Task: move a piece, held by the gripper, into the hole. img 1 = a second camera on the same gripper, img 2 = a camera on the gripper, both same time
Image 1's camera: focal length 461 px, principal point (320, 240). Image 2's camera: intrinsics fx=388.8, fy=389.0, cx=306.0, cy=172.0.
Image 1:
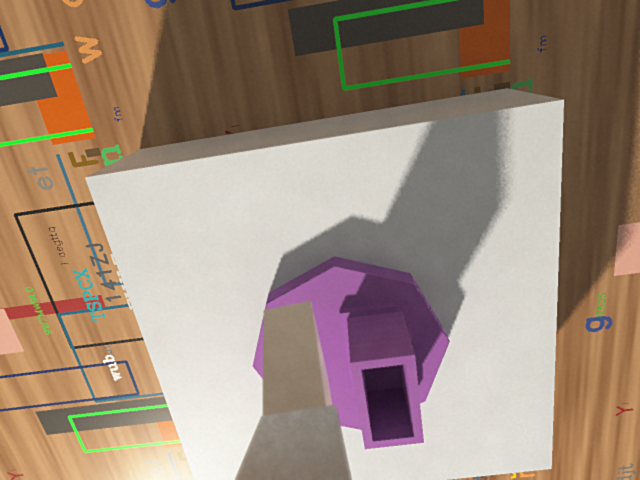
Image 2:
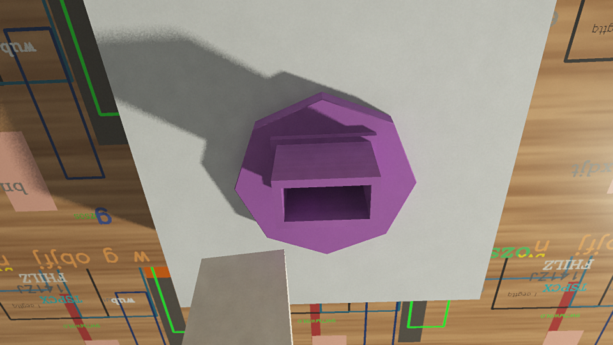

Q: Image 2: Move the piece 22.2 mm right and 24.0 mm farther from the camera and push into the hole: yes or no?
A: No. That move goes the wrong way. Tilt the piece's tail end 6° left and 7° farther from the camera, pivoting on its tip. Move the piece 22.2 mm right and 24.0 mm closer to the camera. Then guide it straight in.
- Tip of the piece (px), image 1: (297, 345)
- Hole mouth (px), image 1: (388, 404)
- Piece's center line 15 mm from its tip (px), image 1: (301, 390)
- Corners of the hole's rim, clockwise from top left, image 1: (361, 369), (406, 364), (414, 437), (372, 441)
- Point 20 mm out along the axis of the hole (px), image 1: (399, 465)
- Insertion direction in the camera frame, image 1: [0.02, -0.38, 0.93]
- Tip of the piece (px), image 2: (245, 268)
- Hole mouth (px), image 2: (326, 204)
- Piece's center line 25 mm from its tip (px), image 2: (241, 333)
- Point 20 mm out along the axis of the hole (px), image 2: (329, 252)
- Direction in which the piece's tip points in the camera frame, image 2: [-0.10, -0.42, 0.90]
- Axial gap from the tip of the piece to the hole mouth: 3.9 mm
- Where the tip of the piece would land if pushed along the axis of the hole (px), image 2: (247, 259)
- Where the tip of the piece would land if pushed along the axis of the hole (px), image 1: (298, 336)
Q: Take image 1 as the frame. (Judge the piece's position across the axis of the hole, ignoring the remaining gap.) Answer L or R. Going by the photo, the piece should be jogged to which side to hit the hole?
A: R
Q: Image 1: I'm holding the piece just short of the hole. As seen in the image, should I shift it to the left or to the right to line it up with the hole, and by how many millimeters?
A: To the right, 22.9 mm
